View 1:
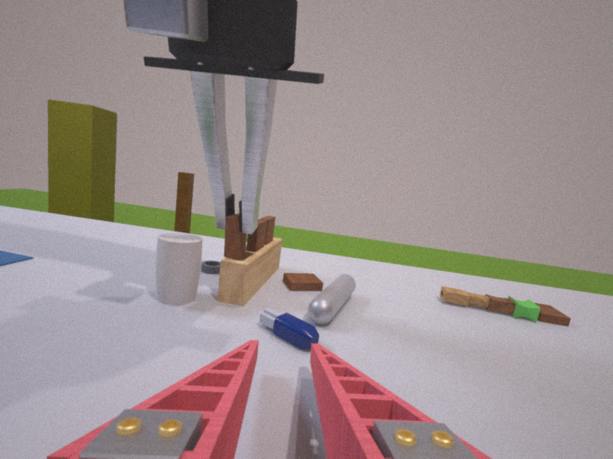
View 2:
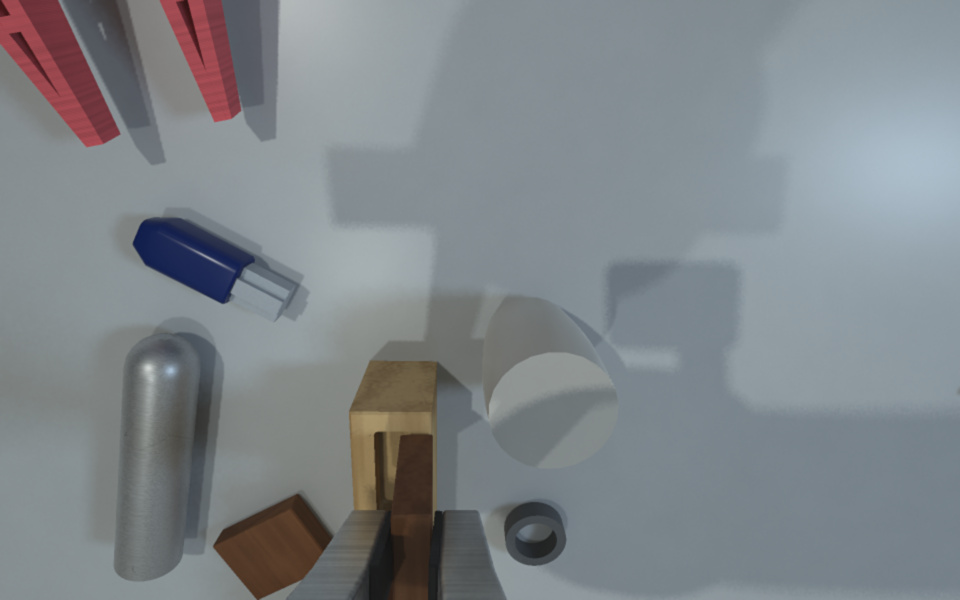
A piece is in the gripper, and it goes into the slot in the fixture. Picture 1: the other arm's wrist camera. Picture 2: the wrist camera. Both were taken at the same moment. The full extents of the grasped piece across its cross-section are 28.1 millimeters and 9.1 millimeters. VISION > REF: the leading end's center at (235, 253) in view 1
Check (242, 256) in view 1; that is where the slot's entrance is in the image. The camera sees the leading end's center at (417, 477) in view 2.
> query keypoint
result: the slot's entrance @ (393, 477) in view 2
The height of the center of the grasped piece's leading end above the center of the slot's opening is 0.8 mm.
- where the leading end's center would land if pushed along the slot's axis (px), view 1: (235, 254)
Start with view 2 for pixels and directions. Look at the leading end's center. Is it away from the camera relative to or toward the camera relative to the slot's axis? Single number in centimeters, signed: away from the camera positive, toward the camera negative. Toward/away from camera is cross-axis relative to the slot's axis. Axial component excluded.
-0.16
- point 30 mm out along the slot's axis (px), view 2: (377, 556)
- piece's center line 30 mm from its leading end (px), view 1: (237, 219)
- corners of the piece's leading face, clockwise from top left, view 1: (224, 256), (236, 250), (245, 251), (233, 258)
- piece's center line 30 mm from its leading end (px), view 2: (412, 556)
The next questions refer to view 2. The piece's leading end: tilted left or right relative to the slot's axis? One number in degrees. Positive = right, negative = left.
-3
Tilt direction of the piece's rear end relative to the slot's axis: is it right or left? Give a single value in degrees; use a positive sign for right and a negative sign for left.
3
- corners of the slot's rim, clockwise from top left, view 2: (373, 431), (411, 431), (412, 520), (376, 520)
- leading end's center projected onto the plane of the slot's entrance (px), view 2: (417, 475)
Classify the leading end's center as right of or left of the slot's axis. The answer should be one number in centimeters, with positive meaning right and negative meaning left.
0.66
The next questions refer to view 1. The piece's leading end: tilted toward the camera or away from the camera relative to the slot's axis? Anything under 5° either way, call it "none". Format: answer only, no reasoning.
none
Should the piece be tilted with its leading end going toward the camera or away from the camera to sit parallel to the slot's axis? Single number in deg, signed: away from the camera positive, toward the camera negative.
1
